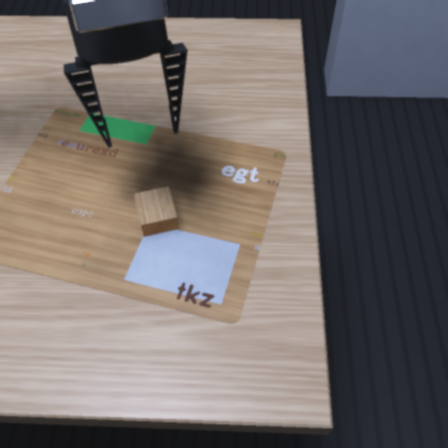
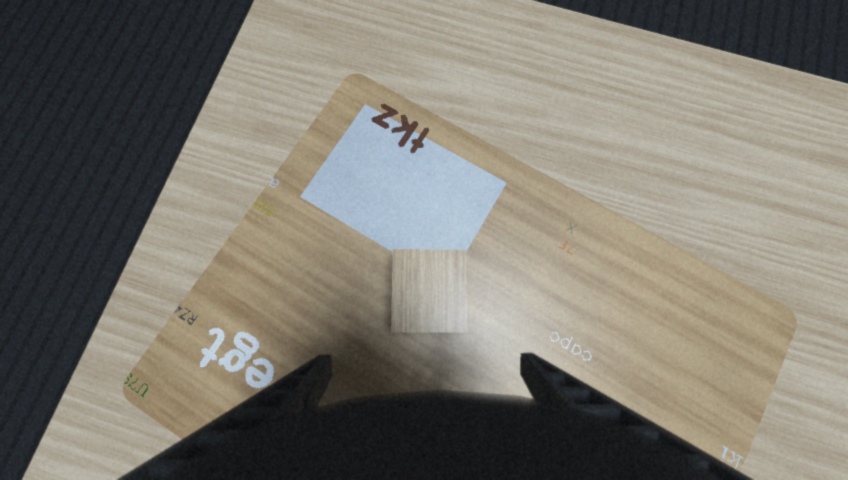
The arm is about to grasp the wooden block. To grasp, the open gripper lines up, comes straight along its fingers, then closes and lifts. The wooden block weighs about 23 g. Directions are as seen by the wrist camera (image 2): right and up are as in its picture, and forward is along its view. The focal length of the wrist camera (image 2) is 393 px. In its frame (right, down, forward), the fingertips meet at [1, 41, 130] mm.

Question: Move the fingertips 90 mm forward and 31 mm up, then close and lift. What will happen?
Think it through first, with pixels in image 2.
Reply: Open fingertips: [369, 258] and [480, 257]
Their height above the table: 11 mm
Way in: clear.
The fingers overlap it by 14 mm from their tips.
Width at the pads: 38 mm
Once gripped, the pads press on it head-on.
Weight: about 23 g
Center of mass: [428, 291]
The pads can hold that.
Answer: It's held firmly, and lifts cleanly.

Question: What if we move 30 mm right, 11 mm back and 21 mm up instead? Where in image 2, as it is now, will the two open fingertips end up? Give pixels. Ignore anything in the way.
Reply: [424, 307] and [629, 306]

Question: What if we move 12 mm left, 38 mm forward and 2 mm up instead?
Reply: [323, 331] and [469, 330]

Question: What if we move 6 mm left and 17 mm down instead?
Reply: [313, 416] and [501, 414]

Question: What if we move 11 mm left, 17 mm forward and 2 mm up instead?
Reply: [312, 345] and [478, 343]

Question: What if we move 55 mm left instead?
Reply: [165, 365] and [353, 363]

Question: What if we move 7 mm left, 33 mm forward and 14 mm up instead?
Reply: [333, 305] and [483, 304]
